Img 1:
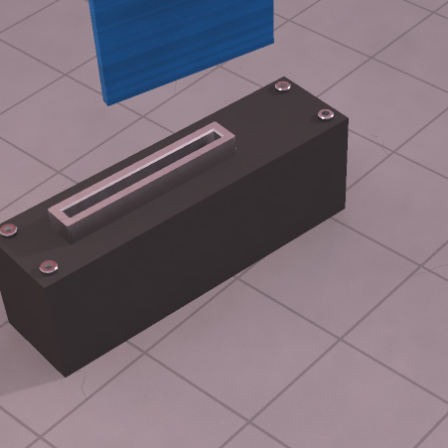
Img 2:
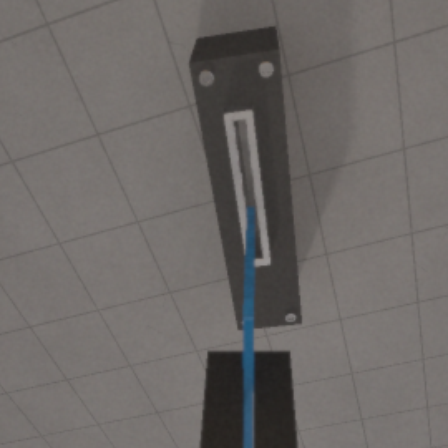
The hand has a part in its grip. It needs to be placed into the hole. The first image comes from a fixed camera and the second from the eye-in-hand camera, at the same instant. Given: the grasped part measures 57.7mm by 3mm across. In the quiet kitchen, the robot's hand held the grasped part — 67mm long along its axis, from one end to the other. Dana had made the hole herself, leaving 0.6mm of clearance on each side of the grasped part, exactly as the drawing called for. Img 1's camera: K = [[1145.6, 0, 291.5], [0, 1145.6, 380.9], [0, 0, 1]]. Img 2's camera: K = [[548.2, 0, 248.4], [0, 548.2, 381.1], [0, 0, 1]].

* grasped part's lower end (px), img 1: (191, 71)
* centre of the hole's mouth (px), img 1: (144, 171)
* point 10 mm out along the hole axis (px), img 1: (141, 145)
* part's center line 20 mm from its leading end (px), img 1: (186, 12)
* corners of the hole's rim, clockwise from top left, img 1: (61, 209), (213, 129), (221, 135), (69, 216)
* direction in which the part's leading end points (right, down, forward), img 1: [0.00, 0.65, 0.76]
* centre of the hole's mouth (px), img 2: (249, 196)
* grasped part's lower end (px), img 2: (250, 275)
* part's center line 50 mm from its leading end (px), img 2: (249, 358)
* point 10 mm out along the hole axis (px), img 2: (249, 207)
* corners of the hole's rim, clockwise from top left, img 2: (233, 121), (244, 120), (262, 259), (253, 260)
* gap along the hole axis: 28.3 mm
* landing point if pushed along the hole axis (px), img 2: (250, 240)
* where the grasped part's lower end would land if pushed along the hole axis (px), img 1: (197, 148)
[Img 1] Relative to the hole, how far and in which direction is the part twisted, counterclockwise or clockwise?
It's twisted 8° clockwise.
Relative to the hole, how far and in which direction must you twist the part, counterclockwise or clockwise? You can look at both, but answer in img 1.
Twist it 8° counterclockwise.
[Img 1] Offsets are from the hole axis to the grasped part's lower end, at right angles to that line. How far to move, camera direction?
9.3 mm toward the camera.
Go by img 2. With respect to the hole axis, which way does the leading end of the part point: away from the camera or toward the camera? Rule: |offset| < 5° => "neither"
neither
